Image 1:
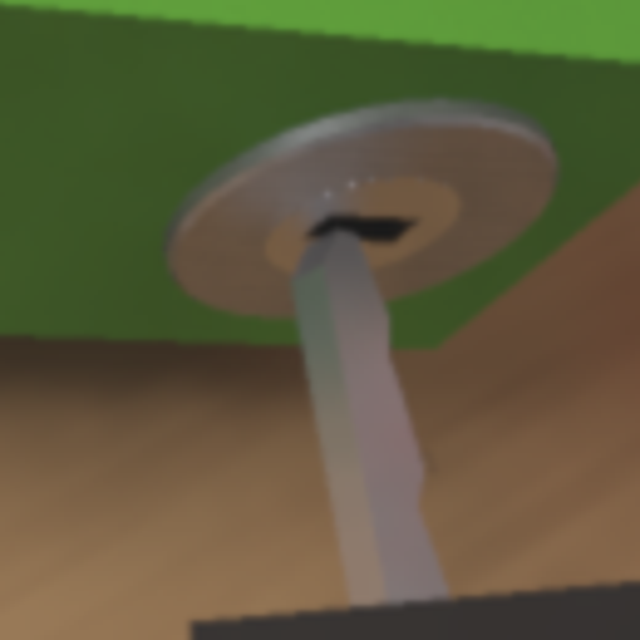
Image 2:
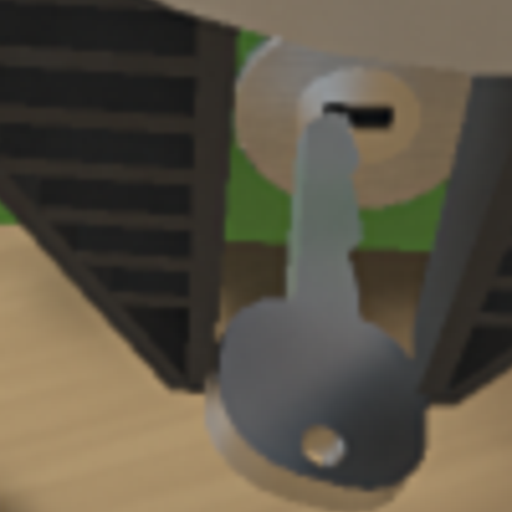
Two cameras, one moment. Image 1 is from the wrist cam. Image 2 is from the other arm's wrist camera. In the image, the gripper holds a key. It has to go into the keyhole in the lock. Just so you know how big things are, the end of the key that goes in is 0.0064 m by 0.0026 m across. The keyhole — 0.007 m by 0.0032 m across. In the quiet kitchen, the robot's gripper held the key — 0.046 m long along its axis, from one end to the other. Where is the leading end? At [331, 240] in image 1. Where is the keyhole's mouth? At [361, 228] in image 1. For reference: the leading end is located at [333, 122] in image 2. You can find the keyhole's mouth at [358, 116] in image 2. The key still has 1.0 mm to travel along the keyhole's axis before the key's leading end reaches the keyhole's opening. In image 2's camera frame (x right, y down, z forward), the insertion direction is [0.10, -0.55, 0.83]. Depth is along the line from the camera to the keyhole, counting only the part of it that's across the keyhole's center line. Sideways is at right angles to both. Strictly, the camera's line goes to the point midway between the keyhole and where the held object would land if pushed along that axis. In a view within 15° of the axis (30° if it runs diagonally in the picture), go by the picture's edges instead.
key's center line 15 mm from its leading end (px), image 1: [374, 460]
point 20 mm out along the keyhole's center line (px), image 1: [441, 513]
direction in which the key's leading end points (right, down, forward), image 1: [-0.08, -0.92, 0.37]
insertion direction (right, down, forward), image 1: [-0.13, -0.90, 0.42]
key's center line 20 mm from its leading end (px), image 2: [325, 270]
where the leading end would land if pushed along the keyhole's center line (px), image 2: [333, 116]
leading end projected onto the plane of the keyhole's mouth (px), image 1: [328, 227]

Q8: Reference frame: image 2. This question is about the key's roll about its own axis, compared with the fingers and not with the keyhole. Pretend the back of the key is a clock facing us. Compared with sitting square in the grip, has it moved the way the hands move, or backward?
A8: It has moved the way the hands move, 18.3°.

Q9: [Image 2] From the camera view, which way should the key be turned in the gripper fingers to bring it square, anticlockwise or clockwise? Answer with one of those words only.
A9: anticlockwise

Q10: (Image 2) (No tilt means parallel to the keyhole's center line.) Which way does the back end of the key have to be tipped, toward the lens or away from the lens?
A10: Toward the lens

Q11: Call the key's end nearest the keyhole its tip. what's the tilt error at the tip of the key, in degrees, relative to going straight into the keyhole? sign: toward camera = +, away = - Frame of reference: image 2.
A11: +3.7°

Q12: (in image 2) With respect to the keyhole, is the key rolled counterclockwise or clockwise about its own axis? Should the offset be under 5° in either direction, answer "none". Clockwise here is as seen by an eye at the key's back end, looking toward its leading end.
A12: clockwise

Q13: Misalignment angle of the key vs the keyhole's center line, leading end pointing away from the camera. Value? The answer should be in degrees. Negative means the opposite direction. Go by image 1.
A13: -2.0

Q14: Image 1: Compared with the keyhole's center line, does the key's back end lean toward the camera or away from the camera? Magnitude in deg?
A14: 2.0° away
